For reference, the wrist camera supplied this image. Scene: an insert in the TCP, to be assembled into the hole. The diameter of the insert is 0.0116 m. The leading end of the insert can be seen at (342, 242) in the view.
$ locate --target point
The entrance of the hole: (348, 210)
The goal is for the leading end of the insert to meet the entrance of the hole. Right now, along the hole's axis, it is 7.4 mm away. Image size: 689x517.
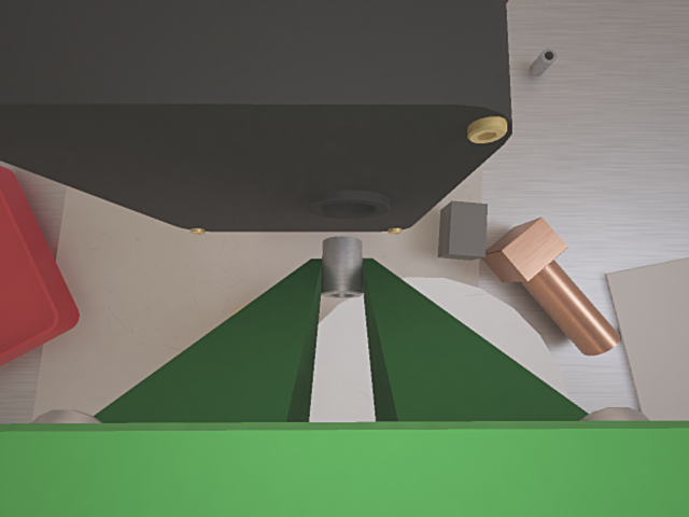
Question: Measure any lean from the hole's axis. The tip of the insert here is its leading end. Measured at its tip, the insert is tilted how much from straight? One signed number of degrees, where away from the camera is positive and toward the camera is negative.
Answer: +9.9°
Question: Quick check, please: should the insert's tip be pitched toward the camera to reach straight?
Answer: Yes
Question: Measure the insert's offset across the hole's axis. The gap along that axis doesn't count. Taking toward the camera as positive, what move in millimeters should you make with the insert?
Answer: 8.9 mm
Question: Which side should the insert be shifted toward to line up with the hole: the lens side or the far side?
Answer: the lens side
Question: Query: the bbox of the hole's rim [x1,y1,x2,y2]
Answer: [320, 203, 376, 216]
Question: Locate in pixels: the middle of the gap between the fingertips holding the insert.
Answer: (342, 265)
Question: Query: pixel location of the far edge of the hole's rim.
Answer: (348, 216)
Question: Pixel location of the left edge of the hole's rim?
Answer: (320, 210)
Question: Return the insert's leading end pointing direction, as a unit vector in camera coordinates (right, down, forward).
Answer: [0.01, -0.97, 0.26]
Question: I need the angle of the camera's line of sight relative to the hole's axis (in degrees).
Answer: 76.7°
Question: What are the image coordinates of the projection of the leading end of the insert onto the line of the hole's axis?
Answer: (348, 237)
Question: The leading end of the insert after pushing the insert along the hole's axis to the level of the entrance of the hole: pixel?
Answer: (342, 217)
